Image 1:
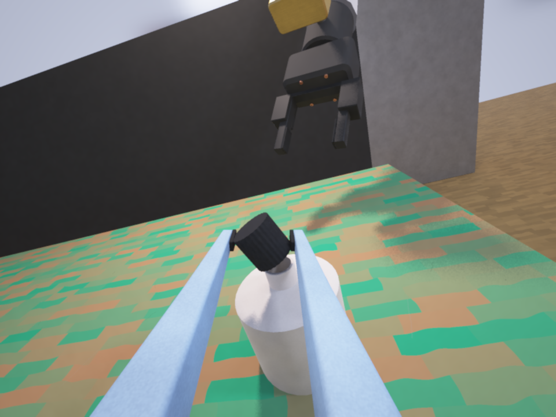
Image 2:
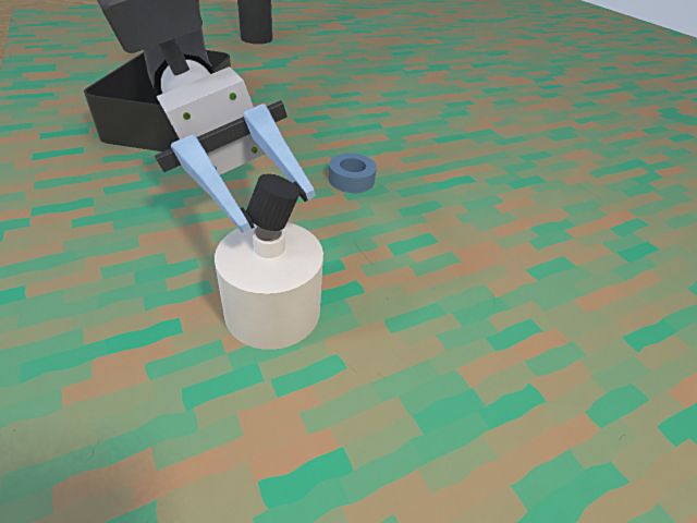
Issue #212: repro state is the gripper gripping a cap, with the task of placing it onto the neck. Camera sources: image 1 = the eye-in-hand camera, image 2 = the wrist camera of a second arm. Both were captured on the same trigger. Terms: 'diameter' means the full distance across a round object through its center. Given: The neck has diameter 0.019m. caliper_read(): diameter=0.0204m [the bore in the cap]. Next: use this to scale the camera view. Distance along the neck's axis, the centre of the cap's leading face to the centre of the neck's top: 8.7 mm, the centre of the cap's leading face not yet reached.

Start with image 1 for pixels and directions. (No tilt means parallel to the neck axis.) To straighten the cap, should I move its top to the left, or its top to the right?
Top to the right
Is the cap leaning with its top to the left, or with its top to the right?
Top to the left
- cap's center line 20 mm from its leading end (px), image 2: (277, 190)
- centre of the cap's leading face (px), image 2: (266, 218)
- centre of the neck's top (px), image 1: (278, 264)
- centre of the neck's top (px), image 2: (268, 232)
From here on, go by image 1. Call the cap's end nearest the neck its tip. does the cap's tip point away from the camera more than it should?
no
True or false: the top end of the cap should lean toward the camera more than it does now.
True
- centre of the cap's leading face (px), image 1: (274, 255)
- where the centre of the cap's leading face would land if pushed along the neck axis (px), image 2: (266, 229)
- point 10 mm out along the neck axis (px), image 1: (274, 250)
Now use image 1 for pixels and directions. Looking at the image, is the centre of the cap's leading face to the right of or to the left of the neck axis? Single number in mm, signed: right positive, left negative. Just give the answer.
-1
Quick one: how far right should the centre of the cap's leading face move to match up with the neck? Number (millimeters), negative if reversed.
1
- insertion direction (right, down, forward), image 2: [-0.08, 0.74, 0.67]
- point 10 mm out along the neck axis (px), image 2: (268, 219)
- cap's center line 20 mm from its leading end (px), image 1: (253, 230)
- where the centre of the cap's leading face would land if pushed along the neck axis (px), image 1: (278, 267)
